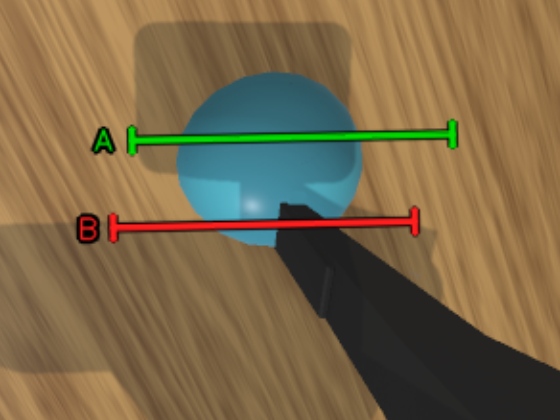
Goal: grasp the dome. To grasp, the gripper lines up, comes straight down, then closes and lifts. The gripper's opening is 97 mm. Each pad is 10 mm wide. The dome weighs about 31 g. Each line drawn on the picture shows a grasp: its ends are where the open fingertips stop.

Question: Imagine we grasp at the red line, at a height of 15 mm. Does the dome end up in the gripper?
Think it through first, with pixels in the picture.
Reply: Open fingertips: (113, 227) and (414, 221)
Way in: clear.
The fingers overlap it by 12 mm from their tips.
They meet a corner or a slope.
That's too steep for friction to hold.
Answer: No
